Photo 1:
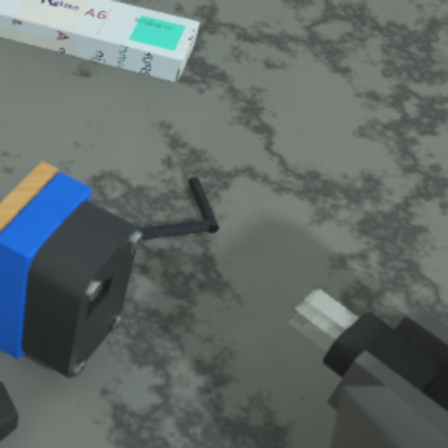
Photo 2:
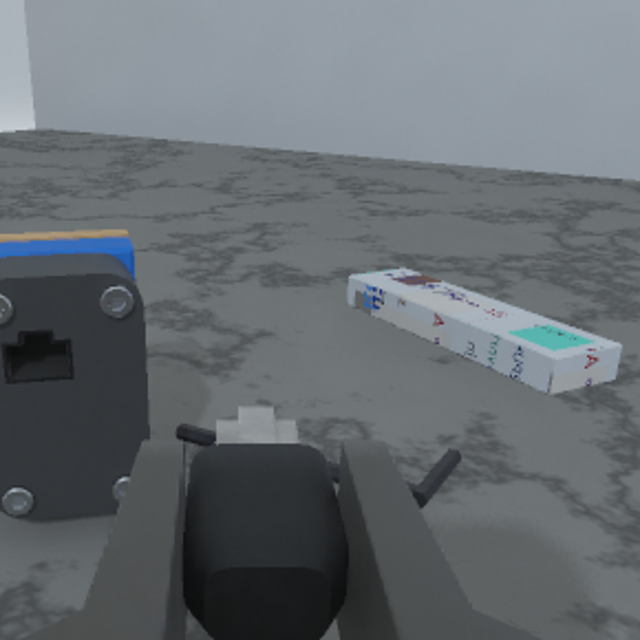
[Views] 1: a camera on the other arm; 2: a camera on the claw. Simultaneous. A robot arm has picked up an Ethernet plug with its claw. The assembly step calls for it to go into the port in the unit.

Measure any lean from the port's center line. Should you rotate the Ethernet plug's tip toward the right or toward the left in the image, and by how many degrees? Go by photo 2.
Toward the left, 12°

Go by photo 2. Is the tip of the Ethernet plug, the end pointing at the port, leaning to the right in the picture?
Yes
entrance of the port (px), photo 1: [99, 297]
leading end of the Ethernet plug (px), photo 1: [303, 305]
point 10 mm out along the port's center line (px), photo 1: [127, 312]
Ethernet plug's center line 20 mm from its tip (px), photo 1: [359, 347]
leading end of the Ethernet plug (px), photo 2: [255, 440]
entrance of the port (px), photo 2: [38, 361]
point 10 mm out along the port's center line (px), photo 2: [39, 379]
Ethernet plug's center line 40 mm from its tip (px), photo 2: [267, 605]
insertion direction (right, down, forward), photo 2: [-0.22, -0.40, 0.89]
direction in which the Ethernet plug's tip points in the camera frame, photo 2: [0.00, -0.41, 0.91]
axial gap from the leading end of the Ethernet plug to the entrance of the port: 51.5 mm
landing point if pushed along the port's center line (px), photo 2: [193, 334]
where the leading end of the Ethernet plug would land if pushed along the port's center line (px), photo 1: [153, 228]

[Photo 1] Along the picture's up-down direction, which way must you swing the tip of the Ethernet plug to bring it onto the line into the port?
Downward

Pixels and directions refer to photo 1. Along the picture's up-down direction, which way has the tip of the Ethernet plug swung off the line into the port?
Upward
